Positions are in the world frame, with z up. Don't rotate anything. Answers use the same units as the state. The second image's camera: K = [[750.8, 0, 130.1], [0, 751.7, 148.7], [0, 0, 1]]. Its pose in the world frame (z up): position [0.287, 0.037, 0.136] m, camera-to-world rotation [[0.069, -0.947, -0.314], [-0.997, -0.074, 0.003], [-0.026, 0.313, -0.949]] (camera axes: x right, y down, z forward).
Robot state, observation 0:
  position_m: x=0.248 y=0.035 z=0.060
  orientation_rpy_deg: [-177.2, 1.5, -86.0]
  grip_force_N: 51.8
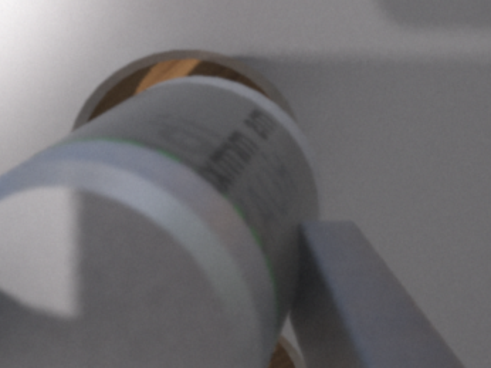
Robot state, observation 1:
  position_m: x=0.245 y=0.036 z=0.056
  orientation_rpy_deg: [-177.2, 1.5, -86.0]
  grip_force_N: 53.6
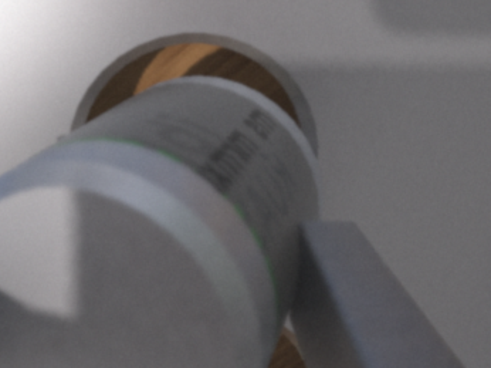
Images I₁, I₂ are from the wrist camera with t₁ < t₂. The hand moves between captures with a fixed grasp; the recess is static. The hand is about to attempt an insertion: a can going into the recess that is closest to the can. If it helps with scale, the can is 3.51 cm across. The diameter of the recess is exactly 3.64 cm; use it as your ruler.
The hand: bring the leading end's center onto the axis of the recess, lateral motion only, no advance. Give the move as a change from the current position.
x=0.002 y=0.002 z=0.000

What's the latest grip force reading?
53.6 N

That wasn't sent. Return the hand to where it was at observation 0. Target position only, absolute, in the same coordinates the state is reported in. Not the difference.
x=0.248 y=0.035 z=0.060
